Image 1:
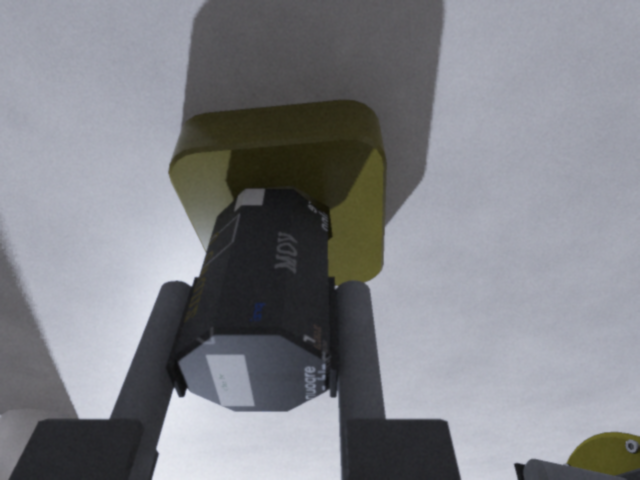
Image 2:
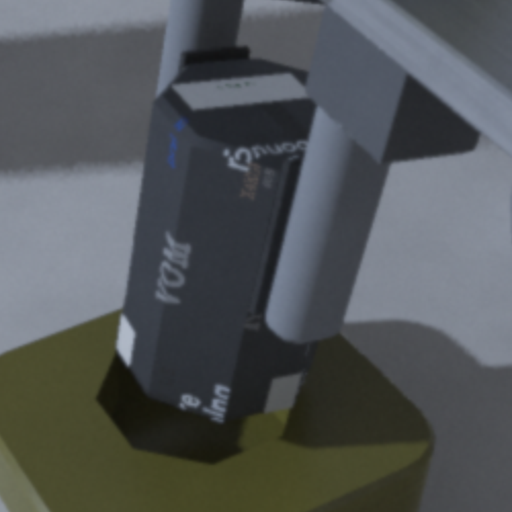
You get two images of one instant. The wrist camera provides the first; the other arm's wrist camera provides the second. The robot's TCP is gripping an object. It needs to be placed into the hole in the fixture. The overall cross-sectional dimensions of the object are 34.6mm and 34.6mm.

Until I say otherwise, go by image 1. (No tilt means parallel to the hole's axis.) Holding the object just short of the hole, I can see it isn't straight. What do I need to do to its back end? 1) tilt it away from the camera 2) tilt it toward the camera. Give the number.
1

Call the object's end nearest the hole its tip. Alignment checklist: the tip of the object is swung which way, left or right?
right

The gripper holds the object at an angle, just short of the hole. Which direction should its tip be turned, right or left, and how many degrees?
Left, 2.0 degrees

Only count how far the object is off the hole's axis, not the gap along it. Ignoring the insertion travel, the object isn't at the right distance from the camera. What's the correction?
Move it farther from the camera.

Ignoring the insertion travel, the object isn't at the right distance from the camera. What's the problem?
It's too close to the camera.

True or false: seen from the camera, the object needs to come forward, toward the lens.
False

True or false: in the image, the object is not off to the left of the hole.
False

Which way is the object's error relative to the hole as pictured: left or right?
Left

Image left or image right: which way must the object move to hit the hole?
Image right
